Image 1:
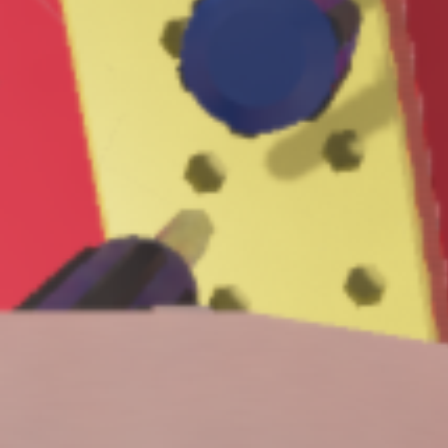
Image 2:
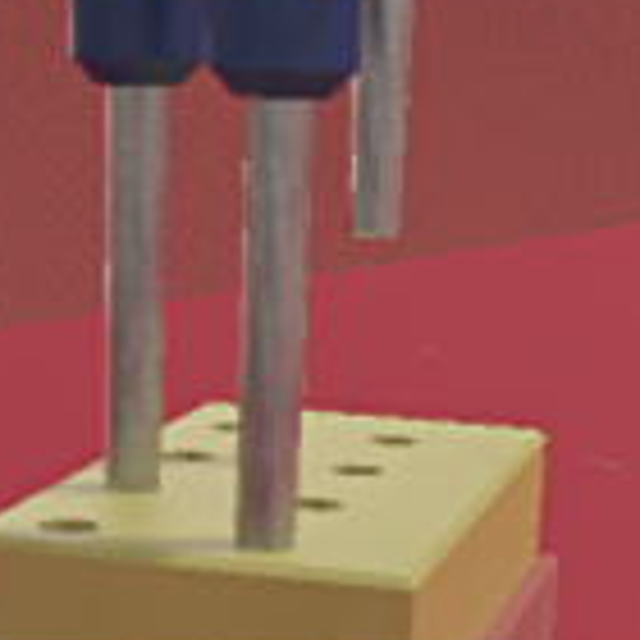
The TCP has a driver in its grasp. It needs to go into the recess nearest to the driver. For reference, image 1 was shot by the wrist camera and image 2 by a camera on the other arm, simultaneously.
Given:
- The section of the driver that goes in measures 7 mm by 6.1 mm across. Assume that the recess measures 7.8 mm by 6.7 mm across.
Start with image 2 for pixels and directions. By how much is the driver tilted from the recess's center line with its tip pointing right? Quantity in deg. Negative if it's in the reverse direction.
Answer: 0
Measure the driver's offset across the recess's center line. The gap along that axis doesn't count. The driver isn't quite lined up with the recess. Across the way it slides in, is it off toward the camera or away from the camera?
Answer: away
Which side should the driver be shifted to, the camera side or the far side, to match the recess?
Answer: The camera side, 5.2 mm.
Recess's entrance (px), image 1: (205,172)
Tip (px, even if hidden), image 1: (193,229)
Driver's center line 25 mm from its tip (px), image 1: (171,255)
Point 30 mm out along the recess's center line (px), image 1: (182,196)
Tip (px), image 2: (373,235)
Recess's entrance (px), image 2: (356,470)
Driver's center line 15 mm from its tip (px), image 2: (379,113)
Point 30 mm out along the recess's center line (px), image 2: (369,234)
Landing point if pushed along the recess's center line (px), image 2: (361,462)
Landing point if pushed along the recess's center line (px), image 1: (214,203)
